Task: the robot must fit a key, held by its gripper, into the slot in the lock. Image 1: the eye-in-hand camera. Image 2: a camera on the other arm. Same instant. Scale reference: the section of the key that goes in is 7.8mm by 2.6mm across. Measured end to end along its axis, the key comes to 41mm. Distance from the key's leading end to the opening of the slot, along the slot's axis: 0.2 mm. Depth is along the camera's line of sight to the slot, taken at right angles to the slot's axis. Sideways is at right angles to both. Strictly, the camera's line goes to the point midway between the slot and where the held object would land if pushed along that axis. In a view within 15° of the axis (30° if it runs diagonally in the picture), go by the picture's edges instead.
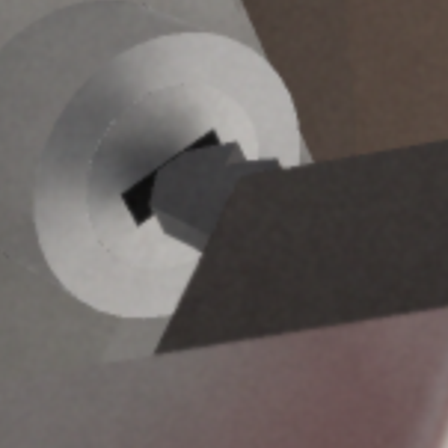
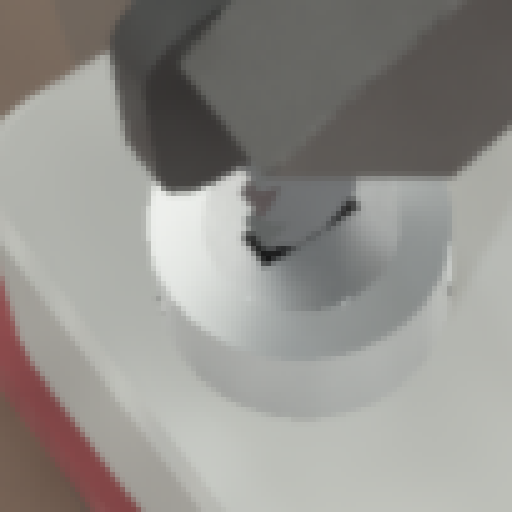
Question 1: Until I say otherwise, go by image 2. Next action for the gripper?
It's lined up and straight, so push it straight in.
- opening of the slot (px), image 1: [175, 176]
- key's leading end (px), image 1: [177, 174]
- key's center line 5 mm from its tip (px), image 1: [217, 193]
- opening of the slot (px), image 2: [301, 221]
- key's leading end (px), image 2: [300, 223]
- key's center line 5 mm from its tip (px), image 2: [298, 193]
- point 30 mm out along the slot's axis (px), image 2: [286, 21]
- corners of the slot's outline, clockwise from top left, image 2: [239, 236], [337, 175], [361, 207], [264, 268]
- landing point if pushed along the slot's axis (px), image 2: [300, 224]
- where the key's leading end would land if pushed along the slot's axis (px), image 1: [176, 174]
